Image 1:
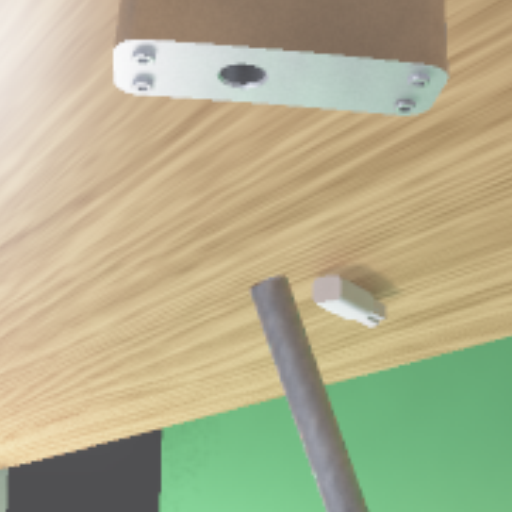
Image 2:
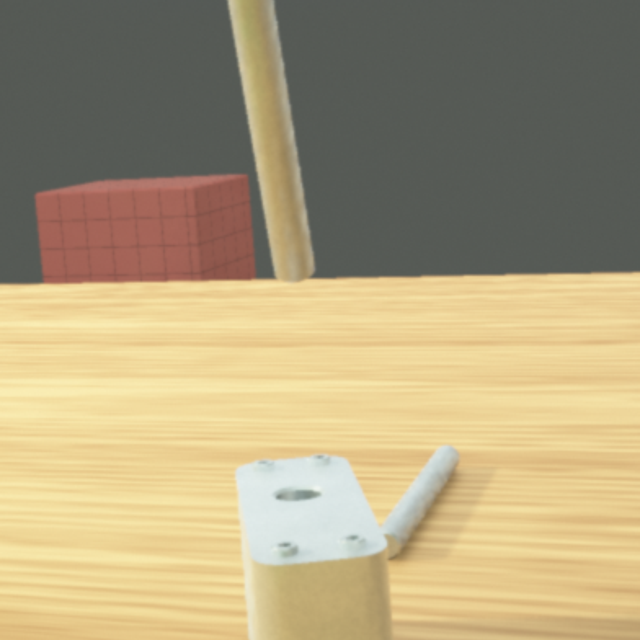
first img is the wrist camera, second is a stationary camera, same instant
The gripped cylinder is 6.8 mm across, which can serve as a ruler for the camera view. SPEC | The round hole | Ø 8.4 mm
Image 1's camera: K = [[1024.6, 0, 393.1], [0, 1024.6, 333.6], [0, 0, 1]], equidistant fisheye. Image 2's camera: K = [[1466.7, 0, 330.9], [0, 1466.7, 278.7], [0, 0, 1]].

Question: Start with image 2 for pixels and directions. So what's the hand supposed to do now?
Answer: Tilt the gripped cylinder's back end 4 degrees right and 21 degrees away from the camera, pivoting on its tip. Shift the gripped cylinder 2.3 mm left and 5.5 mm away from the camera. Then guide it straight in.
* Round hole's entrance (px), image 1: (242, 76)
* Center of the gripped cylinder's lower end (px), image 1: (267, 280)
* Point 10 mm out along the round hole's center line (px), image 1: (240, 124)
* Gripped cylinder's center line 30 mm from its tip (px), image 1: (325, 447)
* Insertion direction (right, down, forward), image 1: [-0.01, -0.97, 0.24]
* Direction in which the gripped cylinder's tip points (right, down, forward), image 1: [-0.33, -0.94, 0.05]
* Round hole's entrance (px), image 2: (298, 493)
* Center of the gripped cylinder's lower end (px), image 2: (295, 274)
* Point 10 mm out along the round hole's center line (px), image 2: (294, 438)
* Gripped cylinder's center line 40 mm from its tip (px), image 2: (259, 54)
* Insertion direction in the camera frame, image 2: [0.07, 0.99, 0.14]
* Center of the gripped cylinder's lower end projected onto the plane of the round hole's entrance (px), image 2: (312, 500)
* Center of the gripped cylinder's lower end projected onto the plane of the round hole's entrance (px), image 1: (274, 74)
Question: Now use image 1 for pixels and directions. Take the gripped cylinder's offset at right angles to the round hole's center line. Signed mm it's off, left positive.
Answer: -5.8 mm
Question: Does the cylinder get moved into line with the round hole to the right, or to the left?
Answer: left
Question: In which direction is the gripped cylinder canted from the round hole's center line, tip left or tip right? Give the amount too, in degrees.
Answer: Left, 20 degrees
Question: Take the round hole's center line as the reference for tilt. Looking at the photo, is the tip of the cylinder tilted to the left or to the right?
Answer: To the left.
